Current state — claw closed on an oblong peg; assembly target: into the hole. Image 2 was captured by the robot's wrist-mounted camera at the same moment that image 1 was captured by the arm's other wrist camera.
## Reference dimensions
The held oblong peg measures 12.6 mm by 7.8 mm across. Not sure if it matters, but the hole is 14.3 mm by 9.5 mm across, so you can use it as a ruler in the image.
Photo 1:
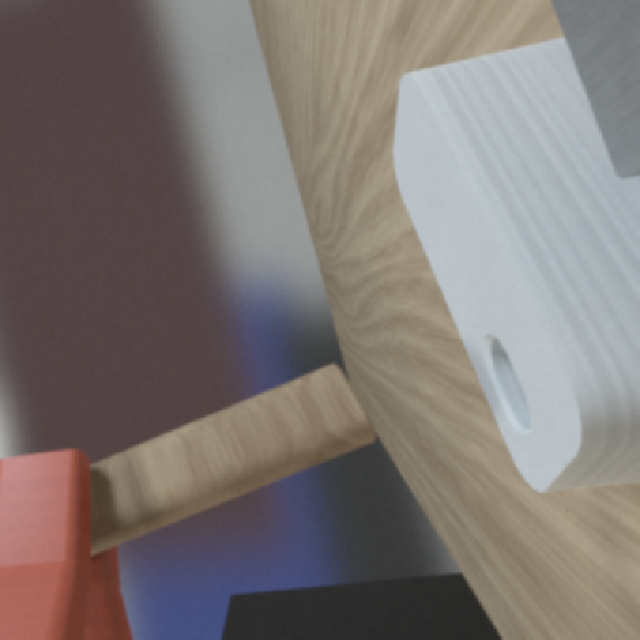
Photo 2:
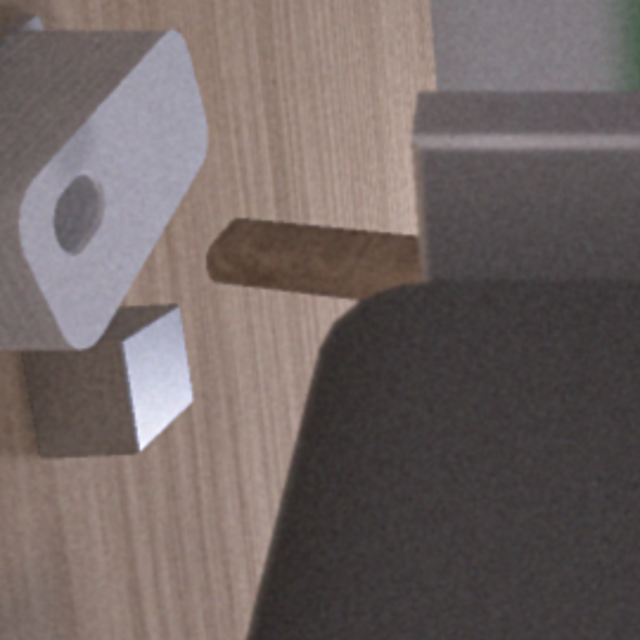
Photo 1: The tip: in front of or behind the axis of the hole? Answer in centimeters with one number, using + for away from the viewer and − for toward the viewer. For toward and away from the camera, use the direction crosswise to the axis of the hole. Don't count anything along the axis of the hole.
-0.7
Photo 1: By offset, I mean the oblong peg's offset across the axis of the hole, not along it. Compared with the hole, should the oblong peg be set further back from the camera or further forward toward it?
Further back
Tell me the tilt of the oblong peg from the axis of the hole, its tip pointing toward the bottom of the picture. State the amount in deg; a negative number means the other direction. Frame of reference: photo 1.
-14.3
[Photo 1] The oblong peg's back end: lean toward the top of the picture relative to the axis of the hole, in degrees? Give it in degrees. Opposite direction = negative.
-14.3
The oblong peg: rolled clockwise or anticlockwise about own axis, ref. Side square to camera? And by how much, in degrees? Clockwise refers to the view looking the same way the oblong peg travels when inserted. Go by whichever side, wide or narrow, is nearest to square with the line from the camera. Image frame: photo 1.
Anticlockwise, 19.5 degrees
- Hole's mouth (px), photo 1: (505, 382)
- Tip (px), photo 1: (355, 400)
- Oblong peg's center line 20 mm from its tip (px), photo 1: (233, 450)
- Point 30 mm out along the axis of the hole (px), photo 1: (305, 409)
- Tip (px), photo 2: (226, 249)
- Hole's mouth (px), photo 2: (80, 212)
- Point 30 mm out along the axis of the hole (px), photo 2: (266, 212)
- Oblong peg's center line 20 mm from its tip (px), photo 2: (338, 262)
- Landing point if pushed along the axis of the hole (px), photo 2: (87, 249)
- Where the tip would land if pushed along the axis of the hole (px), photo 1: (520, 378)
